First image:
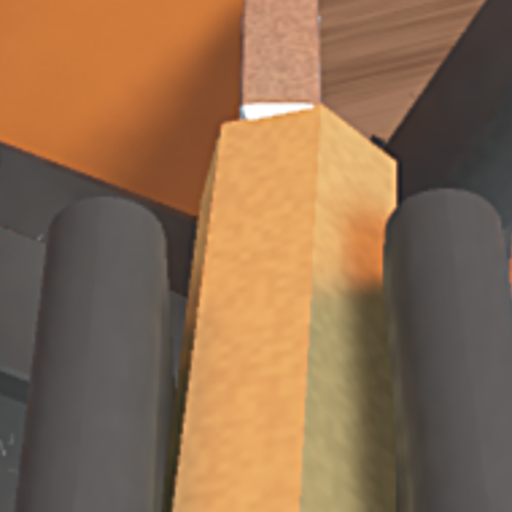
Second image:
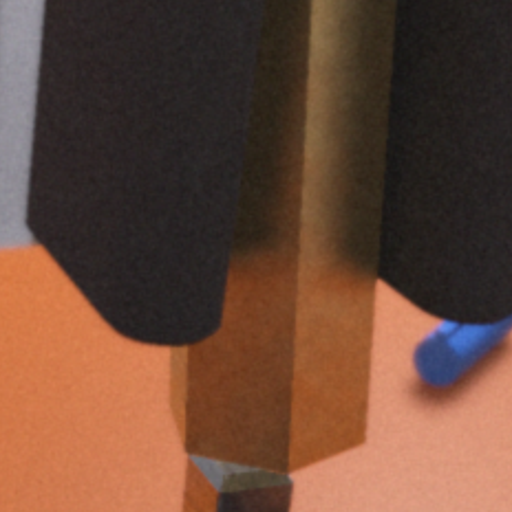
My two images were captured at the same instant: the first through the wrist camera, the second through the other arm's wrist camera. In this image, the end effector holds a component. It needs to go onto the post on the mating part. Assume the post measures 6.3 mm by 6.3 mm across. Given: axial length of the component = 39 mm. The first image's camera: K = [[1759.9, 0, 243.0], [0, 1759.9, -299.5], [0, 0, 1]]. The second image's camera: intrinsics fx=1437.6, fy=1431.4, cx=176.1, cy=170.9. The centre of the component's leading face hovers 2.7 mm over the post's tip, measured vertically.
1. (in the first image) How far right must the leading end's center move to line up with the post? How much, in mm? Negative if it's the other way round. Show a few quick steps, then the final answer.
Leading end at [297, 177], post at [281, 144]
Gap along the axis ≈ 2.7 mm
Pushed straight on, it lands at [297, 152]
Its miss has a component of 16.2 px right
Scale that way ≈ 12.93 px/mm
Offset = 16.2 / 12.93 = 1.3 mm
So: -1.3
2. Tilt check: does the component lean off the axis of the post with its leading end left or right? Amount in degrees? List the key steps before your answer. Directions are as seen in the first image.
Leading end at [297, 177]
20 mm back along its center line: [283, 389]
If it were straight, that would be at [301, 396]
The difference has a component of 17.9 px left
At about 15.13 px/mm, that's 17.9 / 15.13 = 1.2 mm
Its rear end leans asin(1.2 / 20) = 3° that way, so its leading end points right
So: Right, 3 degrees
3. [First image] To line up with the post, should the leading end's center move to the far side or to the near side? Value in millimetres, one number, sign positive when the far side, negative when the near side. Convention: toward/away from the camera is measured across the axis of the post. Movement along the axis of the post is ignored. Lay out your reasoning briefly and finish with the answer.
The first image: leading end at [297, 177], post at [281, 144]
The second image: leading end at [264, 426], post at [241, 456]
Let g be the gap along the axis, d the offset away from the first image's camera, and s the offset to the right in the first image
s ≈ 1.2 mm
In the first image it looks 2.4 mm out along the axis: 0.69 g + 0.73 d = 2.4
In the second image it looks 2.4 mm out along the axis: 0.88 g - 0.42 d + 0.22 s = 2.4
Solving: g = 2.8 mm, d = 0.7 mm
So: -0.7
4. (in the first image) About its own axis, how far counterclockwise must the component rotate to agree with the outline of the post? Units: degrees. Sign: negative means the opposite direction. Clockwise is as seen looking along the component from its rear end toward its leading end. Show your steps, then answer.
Across its leading end, its midline runs from [212, 159] to [383, 196]
Matched to the post, that would run from [210, 175] to [385, 180]
So it's rolled about 14° clockwise
So: +14
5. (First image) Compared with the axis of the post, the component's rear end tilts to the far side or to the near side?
Near side
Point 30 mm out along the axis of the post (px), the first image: [282, 484]
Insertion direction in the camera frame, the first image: [0.02, -0.49, 0.87]
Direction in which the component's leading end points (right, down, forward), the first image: [0.08, -0.46, 0.89]
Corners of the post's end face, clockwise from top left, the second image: [195, 443], [257, 436], [288, 469], [224, 477]
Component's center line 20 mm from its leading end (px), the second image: [276, 171]
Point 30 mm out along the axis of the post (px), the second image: [286, 71]
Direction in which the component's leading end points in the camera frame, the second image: [-0.02, 0.96, 0.29]
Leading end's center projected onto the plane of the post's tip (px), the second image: [260, 459]
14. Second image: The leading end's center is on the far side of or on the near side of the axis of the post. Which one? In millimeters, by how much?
Near side, 0.1 mm
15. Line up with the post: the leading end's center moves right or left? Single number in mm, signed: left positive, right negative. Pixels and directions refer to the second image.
+1.5
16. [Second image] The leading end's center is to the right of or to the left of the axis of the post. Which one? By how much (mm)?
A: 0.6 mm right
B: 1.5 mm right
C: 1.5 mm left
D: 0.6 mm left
B
